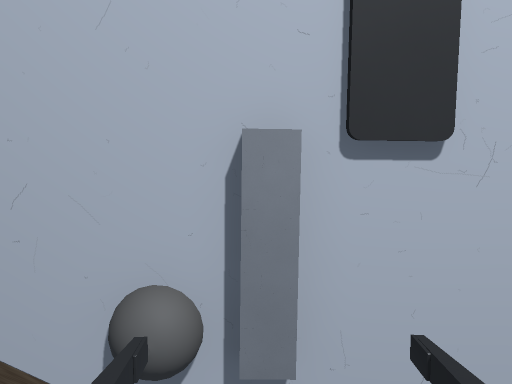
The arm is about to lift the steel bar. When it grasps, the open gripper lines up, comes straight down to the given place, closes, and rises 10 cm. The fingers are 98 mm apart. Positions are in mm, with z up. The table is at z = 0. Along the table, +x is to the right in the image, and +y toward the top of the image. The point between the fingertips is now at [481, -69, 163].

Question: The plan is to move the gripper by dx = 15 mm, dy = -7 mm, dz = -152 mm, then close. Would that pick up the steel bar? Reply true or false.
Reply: true
